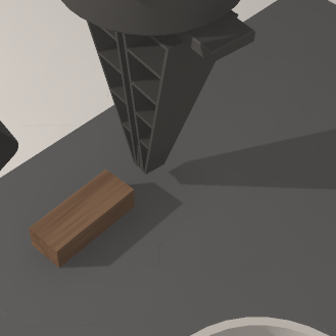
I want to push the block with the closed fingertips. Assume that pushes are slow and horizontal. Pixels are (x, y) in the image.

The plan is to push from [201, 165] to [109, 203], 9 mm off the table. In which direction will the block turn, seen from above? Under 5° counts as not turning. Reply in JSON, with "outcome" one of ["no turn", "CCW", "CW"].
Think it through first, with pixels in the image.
In the image, it goes mostly left.
The center of mass is at [83, 217].
The push's line passes through the center of mass.
Pushing left, through the center of mass, slides it with almost no turn.
Answer: {"outcome": "no turn"}
